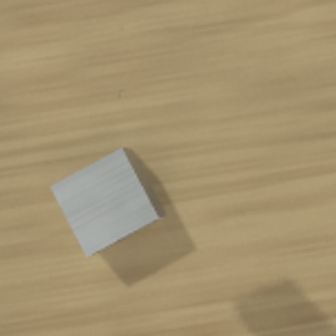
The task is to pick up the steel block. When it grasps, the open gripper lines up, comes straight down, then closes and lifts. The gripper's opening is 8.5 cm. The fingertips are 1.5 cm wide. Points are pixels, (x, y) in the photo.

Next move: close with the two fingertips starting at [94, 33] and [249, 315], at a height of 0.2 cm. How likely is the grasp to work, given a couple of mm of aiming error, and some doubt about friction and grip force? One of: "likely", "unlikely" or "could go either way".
could go either way
